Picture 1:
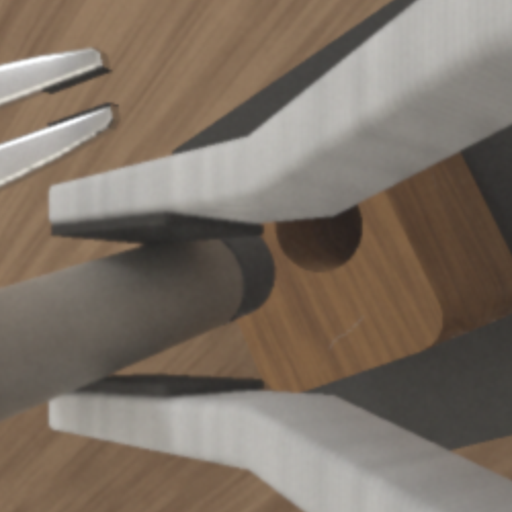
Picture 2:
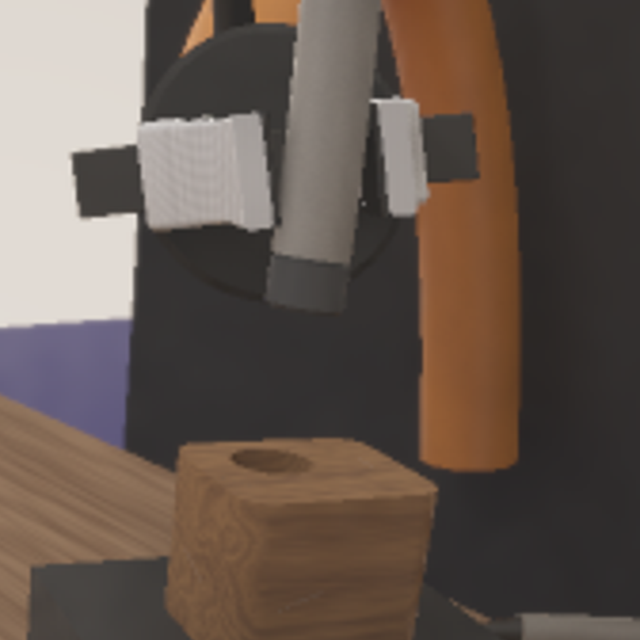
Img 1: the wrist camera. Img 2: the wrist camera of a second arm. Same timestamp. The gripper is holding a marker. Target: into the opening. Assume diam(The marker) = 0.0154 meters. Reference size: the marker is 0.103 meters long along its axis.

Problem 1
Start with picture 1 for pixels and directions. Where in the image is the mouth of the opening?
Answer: [317, 226]
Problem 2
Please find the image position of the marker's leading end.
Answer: [233, 268]
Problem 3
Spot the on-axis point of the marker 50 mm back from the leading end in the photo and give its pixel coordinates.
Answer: [19, 346]
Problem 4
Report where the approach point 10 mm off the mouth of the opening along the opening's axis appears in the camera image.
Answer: [286, 232]
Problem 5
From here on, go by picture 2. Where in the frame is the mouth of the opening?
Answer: [272, 461]
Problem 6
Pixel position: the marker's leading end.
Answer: [303, 310]
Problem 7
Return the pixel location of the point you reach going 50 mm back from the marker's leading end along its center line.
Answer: [335, 52]
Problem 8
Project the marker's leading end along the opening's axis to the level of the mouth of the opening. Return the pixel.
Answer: [288, 459]
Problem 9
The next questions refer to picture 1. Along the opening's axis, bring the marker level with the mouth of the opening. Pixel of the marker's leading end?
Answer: [331, 245]
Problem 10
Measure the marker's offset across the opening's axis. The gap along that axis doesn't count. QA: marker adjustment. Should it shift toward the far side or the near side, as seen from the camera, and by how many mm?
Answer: Far side, 1.9 mm
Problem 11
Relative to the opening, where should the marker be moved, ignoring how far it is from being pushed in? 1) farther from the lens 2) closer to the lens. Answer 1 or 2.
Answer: 1
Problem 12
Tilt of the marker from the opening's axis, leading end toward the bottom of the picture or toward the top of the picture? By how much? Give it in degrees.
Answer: up, 4°
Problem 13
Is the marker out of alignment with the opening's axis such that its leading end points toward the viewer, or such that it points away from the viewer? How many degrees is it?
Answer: away, 2°
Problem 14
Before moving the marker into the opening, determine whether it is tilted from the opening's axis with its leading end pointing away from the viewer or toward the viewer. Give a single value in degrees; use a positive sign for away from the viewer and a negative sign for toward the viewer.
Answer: 2
